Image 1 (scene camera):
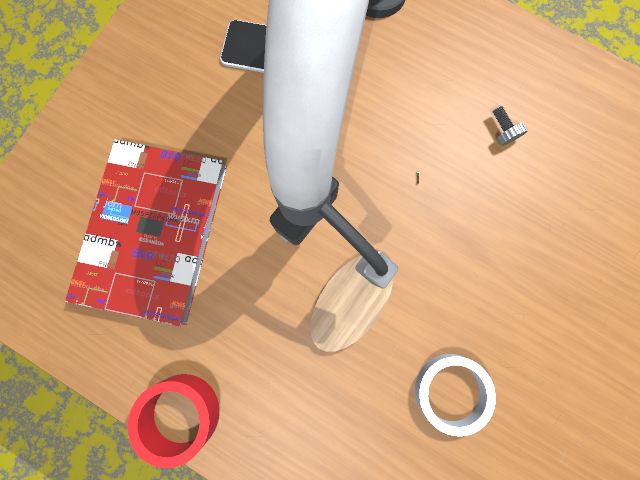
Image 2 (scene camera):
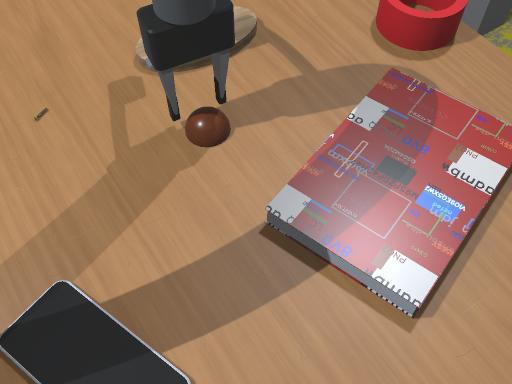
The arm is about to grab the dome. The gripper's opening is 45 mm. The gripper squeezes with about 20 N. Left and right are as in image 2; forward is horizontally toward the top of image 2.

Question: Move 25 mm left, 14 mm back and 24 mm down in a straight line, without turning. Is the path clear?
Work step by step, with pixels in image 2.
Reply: Path of the gripper's tip: (198, 108) to (176, 133)
Height above the table: 14 mm to -10 mm
After 7 mm, a finger hits the dome at (215, 109).
Answer: No.
